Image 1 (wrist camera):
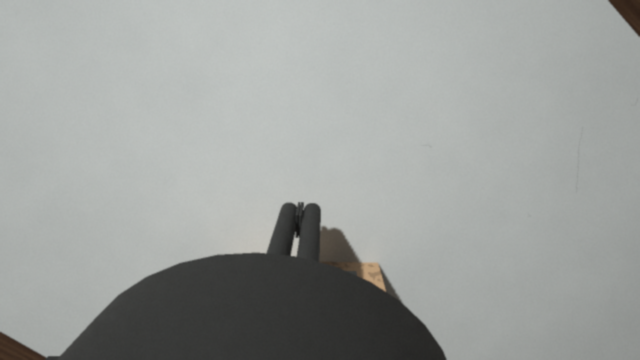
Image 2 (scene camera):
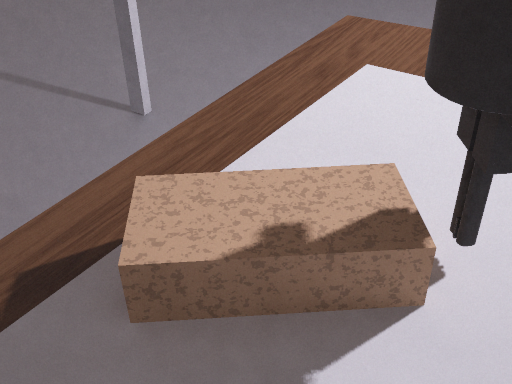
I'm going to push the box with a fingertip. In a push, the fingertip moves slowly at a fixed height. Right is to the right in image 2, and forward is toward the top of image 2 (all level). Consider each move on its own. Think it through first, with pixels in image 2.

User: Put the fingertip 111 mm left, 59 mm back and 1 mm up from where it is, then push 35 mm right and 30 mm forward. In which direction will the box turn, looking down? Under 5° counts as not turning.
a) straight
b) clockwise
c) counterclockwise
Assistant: Center of mass: (272, 237)
Path: (274, 315) to (338, 273)
Looking along the push, its line passes 40 mm right of the center of mass.
Pushing on the right turns it counterclockwise.
Answer: c

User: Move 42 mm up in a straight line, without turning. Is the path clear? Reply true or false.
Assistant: Path of the gripper's tip: (462, 237) to (476, 176)
Height above the table: 12 mm to 55 mm
Nothing is in the way.
Answer: true

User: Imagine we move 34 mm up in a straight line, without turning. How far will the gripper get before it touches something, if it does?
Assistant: Path of the gripper's tip: (462, 237) to (473, 189)
Height above the table: 12 mm to 46 mm
Nothing is in the way.
Answer: All the way

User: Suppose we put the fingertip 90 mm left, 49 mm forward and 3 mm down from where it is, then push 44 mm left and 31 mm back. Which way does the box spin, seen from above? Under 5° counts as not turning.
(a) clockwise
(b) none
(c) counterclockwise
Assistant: Center of mass: (272, 237)
Path: (301, 195) to (232, 225)
Looking along the push, its line passes 34 mm right of the center of mass.
Pushing on the right turns it counterclockwise.
Answer: c

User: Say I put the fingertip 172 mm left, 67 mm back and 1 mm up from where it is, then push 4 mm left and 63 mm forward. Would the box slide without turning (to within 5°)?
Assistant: Center of mass: (272, 237)
Path: (150, 329) to (160, 245)
Looking along the push, its line passes 65 mm left of the center of mass.
Pushing on the left turns it clockwise.
Answer: No.

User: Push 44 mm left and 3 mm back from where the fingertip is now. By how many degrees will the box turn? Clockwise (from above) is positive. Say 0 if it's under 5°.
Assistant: Center of mass: (272, 237)
Path: (462, 237) to (387, 241)
The line of the push goes through the center of mass.
That leaves almost no lever to turn it.
Answer: 0

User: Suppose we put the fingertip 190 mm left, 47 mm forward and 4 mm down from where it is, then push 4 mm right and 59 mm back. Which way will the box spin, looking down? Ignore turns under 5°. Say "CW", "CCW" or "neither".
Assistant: Center of mass: (272, 237)
Path: (150, 201) to (140, 261)
Looking along the push, its line passes 76 mm right of the center of mass.
Pushing on the right turns it counterclockwise.
Answer: CCW
